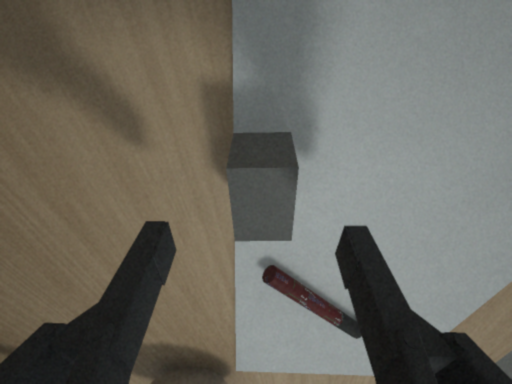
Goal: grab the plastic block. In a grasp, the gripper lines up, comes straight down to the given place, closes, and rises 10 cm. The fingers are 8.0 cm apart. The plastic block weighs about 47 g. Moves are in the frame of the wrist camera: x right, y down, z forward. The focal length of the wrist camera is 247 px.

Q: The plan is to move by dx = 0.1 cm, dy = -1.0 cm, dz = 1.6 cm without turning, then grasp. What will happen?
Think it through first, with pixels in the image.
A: Open fingertips: [185, 212] and [331, 215]
Their height above the table: 2.6 cm
Way in: clear.
The fingers overlap it by 0.9 cm from their tips.
Width at the pads: 3.0 cm
Once gripped, the pads press on it head-on.
Weight: about 47 g
Center of mass: [262, 187], 1.2 cm horizontally from the middle of where it's gripped
The pads can hold that.
Answer: It's held firmly, and lifts cleanly.
